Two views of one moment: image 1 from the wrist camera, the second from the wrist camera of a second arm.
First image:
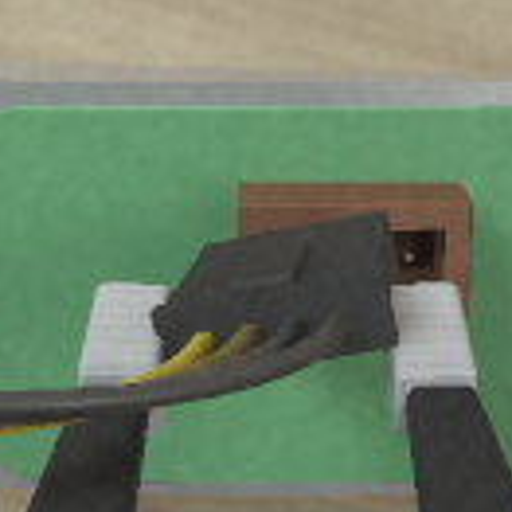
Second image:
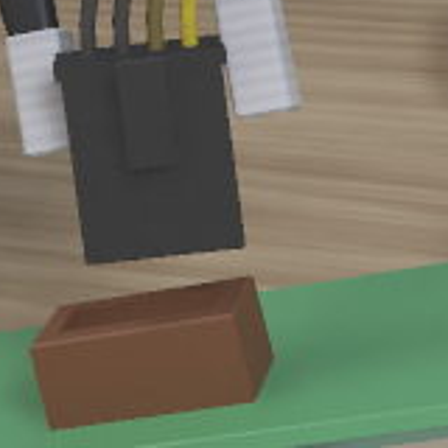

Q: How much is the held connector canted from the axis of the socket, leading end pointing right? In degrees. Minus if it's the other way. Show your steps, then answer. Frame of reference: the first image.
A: Leading end at (302, 255)
20 mm back along its center line: (279, 313)
If it were straight, that would be at (306, 313)
The difference has a component of 27.0 px left
At about 10.82 px/mm, that's 27.0 / 10.82 = 2.5 mm
Its tail end leans asin(2.5 / 20) = 7° that way, so its leading end points right
=> 7
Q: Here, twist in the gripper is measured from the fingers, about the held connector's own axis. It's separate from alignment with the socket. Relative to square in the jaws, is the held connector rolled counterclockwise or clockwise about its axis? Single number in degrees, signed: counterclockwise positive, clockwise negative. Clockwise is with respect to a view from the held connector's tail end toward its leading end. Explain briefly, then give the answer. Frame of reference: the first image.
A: Across its leading end, its midline runs from (214, 272) to (393, 238)
Square in the fingers, that would run from (211, 252) to (395, 258)
So it's rolled about 13° counterclockwise
=> 13
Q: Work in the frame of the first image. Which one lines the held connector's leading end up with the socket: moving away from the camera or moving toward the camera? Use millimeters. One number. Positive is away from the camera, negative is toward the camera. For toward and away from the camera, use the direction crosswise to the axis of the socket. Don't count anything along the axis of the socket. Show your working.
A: The first image: leading end at (302, 255), socket at (354, 261)
The second image: leading end at (165, 248), socket at (141, 309)
Let g be the gap along the axis, d the offset away from the first image's camera, and s the offset to the right in the first image
s ≈ -5.6 mm
In the first image it looks -1.8 mm out along the axis: 0.28 g + 0.96 d + 0.06 s = -1.8
In the second image it looks 6.2 mm out along the axis: 0.95 g + 0.3 d + 0.05 s = 6.2
Solving: g = 8.0 mm, d = -3.9 mm
=> 3.9
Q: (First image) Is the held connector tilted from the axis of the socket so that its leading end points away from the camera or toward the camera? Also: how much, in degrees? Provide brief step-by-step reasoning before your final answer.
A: Leading end at (302, 255)
20 mm back along its center line: (279, 313)
If it were straight, that would be at (306, 313)
The difference has a component of 3.7 px toward the camera
At about 10.21 px/mm, that's 3.7 / 10.21 = 0.4 mm
Its tail end leans asin(0.4 / 20) = 1° that way, so its leading end points away from the camera
=> Away, 1°
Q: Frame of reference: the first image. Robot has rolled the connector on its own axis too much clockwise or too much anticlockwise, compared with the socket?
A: anticlockwise
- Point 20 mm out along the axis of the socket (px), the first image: (366, 316)
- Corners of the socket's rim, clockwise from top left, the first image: (264, 230), (445, 229), (443, 291), (264, 293)
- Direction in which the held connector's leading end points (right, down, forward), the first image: [0.13, -0.09, 0.99]
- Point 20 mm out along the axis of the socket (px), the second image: (101, 156)
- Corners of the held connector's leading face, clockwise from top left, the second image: (87, 248), (243, 231), (246, 248), (85, 266)
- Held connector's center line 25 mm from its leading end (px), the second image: (139, 50)
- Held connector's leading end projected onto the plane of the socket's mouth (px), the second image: (181, 311)
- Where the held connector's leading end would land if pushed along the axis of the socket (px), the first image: (301, 236)
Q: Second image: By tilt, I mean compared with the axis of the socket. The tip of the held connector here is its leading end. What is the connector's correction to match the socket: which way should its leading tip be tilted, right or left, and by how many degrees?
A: Right, 7 degrees
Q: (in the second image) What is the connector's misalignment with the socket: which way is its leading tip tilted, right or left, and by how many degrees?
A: Left, 7 degrees
